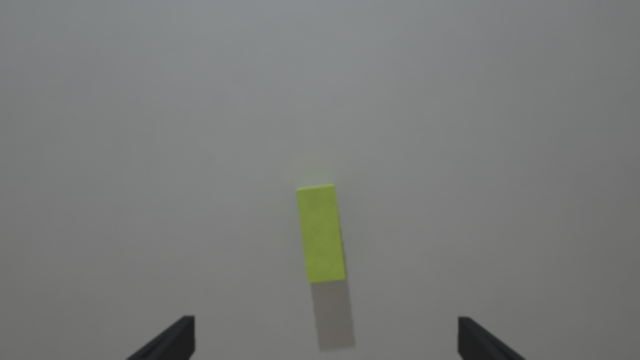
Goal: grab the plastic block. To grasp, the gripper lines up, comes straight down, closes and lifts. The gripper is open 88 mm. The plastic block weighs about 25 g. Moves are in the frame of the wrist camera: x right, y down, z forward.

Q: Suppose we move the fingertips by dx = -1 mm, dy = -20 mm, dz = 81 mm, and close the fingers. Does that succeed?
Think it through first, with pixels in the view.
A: Open fingertips: (243, 235) and (398, 235)
Their height above the table: 25 mm
Way in: clear.
Between the pads: nothing. They close 3 mm short of it.
Answer: No.
